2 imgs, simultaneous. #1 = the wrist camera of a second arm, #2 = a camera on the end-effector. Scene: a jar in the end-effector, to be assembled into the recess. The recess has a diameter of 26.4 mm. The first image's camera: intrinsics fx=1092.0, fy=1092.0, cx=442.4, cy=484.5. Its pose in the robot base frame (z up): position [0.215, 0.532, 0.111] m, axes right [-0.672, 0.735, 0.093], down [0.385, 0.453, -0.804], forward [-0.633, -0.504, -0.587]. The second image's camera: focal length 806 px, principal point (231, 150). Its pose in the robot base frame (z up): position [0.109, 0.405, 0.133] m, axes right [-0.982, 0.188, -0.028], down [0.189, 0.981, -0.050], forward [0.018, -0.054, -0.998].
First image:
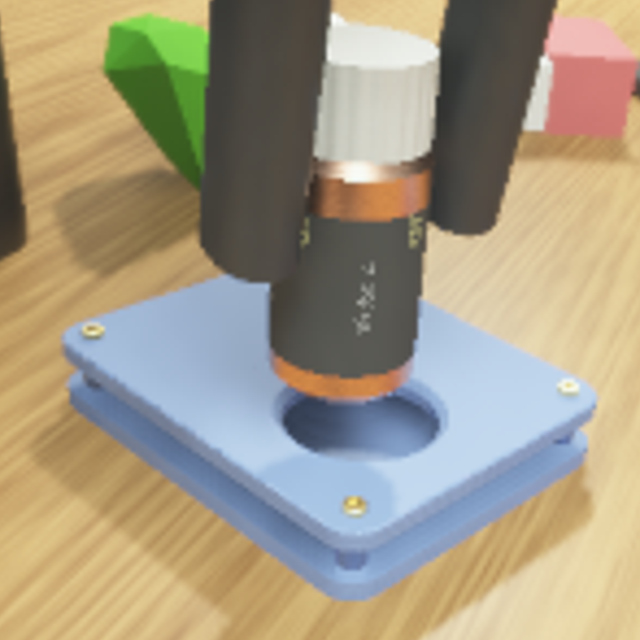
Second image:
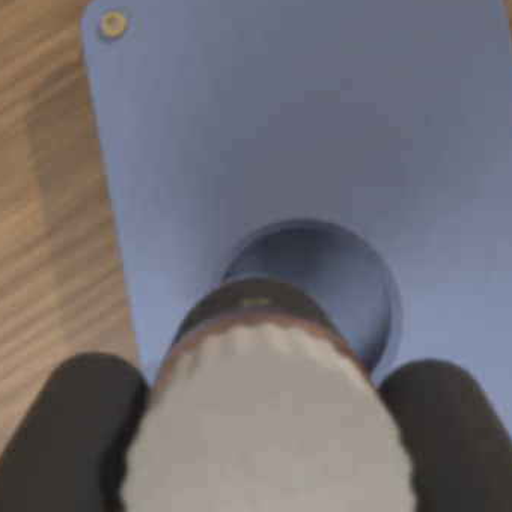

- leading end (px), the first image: (341, 372)
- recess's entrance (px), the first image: (361, 411)
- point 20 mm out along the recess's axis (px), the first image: (367, 302)
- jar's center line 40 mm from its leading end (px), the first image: (355, 111)
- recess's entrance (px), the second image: (302, 318)
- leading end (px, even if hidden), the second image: (256, 359)
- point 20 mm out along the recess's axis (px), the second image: (312, 344)
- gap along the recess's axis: 11.2 mm
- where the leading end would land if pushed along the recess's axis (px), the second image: (256, 343)
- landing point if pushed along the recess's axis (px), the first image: (338, 432)
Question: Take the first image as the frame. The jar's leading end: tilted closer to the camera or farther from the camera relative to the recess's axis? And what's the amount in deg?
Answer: closer, 0.7 deg
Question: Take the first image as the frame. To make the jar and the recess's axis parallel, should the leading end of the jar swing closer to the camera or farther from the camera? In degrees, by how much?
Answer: farther, 0.7 deg
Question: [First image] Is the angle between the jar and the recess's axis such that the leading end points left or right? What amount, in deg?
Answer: left, 0.6 deg
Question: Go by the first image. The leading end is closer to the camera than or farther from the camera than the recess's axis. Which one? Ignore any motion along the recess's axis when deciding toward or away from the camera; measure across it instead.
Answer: closer
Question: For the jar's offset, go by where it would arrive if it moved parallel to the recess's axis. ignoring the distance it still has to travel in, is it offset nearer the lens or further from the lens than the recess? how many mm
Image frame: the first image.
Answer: nearer the lens, 6.9 mm
